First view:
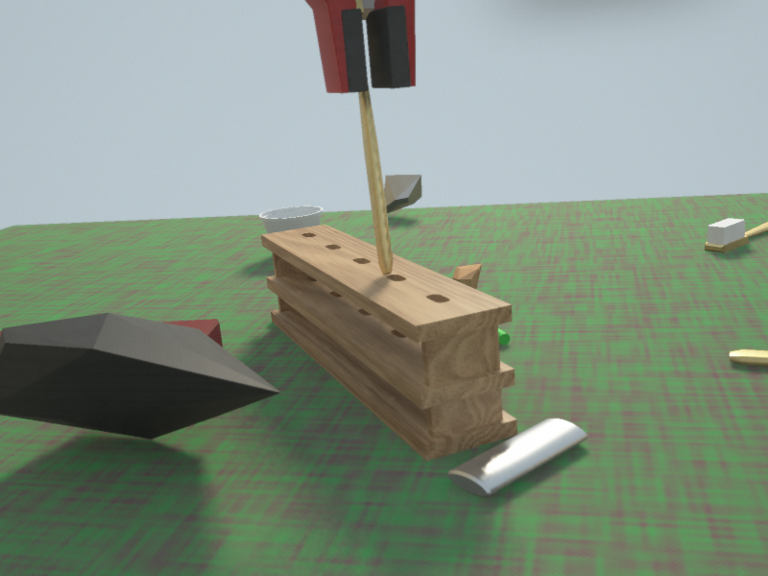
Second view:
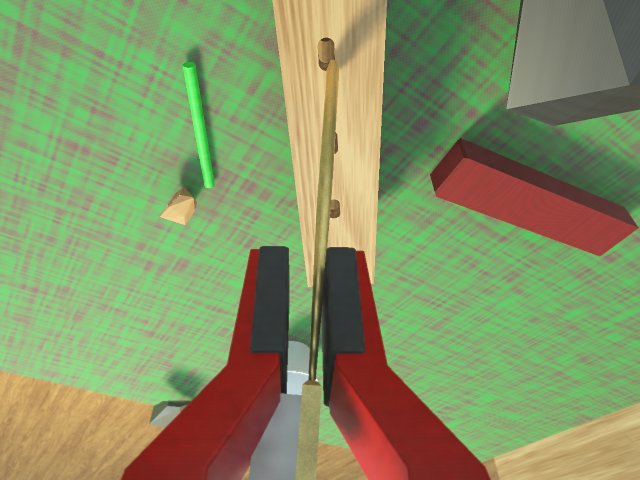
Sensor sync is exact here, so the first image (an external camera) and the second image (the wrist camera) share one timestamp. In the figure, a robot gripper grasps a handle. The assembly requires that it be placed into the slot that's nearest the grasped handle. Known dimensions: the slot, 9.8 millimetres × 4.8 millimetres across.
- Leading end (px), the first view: [387, 273]
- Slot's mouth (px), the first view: [396, 277]
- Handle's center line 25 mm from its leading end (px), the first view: [377, 199]
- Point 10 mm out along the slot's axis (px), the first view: [393, 248]
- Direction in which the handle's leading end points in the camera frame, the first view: [0.13, 0.99, -0.11]
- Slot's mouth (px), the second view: [326, 54]
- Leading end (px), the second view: [333, 66]
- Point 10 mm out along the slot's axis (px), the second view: [327, 71]
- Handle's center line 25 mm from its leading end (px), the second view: [328, 140]
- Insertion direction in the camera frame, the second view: [-0.02, -0.73, 0.68]
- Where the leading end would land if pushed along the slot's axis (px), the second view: [332, 64]
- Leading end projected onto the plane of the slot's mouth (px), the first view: [387, 276]
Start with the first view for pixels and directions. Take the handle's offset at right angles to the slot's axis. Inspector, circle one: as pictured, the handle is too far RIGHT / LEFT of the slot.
Left
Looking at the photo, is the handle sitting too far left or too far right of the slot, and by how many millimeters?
Too far left, 3 mm
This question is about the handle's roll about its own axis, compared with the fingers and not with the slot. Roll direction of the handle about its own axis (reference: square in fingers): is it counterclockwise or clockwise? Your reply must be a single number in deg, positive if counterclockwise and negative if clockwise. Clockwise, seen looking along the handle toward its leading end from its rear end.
0.7
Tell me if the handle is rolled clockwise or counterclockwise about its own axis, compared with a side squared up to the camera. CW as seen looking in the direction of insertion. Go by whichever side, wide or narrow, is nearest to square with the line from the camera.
Counterclockwise
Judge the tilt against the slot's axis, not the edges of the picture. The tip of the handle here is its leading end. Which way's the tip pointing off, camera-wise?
Toward the camera.
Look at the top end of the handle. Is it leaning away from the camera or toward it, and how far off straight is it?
Away from the camera, 21.7 degrees
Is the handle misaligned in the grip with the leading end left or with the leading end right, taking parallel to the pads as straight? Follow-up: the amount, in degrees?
3.8° left
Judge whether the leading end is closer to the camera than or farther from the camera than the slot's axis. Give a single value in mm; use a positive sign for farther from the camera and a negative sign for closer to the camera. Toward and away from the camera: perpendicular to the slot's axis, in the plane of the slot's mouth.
2
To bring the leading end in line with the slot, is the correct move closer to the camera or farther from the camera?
Closer
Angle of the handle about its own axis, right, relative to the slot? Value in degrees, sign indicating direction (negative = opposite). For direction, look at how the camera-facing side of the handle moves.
-5.9
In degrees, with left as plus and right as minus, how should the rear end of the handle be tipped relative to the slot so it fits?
-2.5°
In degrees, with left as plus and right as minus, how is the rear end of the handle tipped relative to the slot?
+2.5°
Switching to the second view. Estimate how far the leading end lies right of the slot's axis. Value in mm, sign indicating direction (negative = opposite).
2
